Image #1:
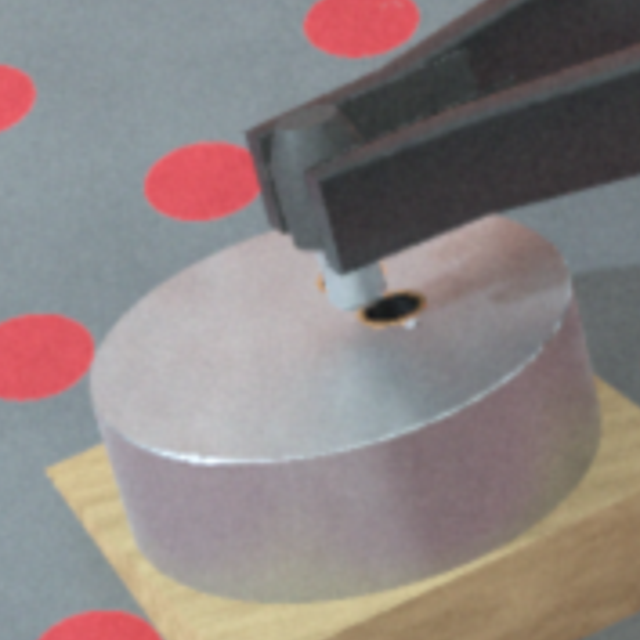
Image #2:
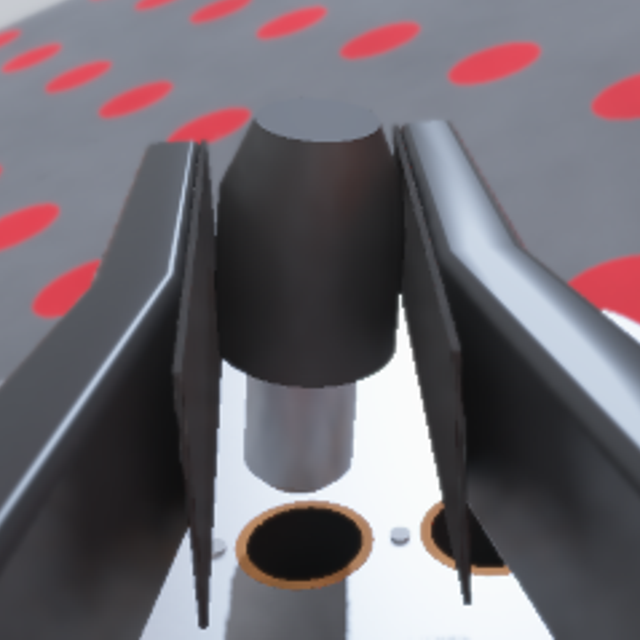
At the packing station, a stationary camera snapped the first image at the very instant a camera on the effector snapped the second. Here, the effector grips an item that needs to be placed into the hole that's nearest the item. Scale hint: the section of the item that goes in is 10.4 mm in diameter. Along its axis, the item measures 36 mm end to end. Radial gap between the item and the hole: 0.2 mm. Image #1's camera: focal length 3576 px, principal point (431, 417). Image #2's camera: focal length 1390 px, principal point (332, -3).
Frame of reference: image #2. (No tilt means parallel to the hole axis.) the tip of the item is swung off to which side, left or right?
left

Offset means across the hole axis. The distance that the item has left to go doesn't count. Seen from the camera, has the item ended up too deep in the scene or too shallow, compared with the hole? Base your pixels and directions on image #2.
Too deep

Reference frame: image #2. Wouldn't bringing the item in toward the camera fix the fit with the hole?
Yes

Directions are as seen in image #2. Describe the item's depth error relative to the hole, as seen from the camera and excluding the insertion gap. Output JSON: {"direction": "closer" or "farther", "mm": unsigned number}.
{"direction": "farther", "mm": 5.5}
